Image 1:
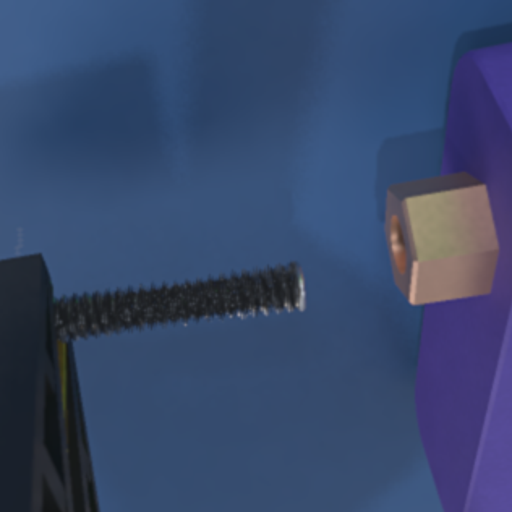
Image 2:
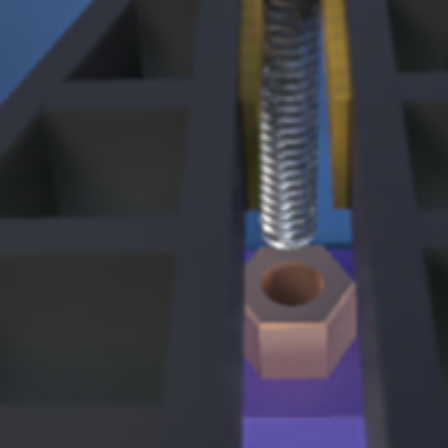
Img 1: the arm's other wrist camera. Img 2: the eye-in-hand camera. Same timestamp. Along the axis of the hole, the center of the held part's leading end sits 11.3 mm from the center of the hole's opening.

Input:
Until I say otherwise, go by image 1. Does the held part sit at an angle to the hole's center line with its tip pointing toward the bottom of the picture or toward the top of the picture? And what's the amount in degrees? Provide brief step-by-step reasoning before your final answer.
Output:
Tip at (301, 285)
20 mm back along its center line: (126, 309)
If it were straight, that would be at (127, 312)
The difference has a component of 3.0 px toward the top of the picture
At about 8.48 px/mm, that's 3.0 / 8.48 = 0.4 mm
Its rear end leans asin(0.4 / 20) = 1° that way, so its tip points toward the bottom of the picture
Final answer: 1° down
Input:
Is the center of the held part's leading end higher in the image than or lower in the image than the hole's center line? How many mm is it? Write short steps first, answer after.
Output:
Tip at (301, 285), hole at (398, 244)
Gap along the axis ≈ 11.3 mm
Pushed straight in, it lands at (406, 268)
Its miss has a component of 24.9 px toward the bottom of the picture
Scale that way ≈ 8.91 px/mm
Offset = 24.9 / 8.91 = 2.8 mm
Final answer: 2.8 mm lower
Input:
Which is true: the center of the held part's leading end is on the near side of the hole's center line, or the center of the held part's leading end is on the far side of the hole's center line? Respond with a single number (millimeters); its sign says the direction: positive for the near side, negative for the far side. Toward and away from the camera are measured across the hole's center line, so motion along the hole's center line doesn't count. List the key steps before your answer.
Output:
Image 1: tip at (301, 285), hole at (398, 244)
Image 2: tip at (287, 231), hole at (291, 283)
Let g be the gap along the axis, d the offset away from image 1's camera, and s the offset downward in image 1
s ≈ 2.8 mm
In image 1 it looks 10.6 mm out along the axis: 0.98 g + 0.19 d = 10.6
In image 2 it looks -0.2 mm across the axis (right is positive): -0.74 d - 0.67 s = -0.2
Solving: g = 11.3 mm, d = -2.3 mm
Final answer: 2.3
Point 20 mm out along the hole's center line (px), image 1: (220, 273)
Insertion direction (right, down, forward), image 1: [0.97, -0.15, -0.20]
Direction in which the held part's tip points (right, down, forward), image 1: [0.97, -0.13, -0.18]
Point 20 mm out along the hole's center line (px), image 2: (287, 143)
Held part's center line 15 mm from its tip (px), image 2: (288, 116)
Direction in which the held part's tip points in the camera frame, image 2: [0.03, 0.80, 0.59]
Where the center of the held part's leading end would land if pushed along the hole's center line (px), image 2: (290, 307)
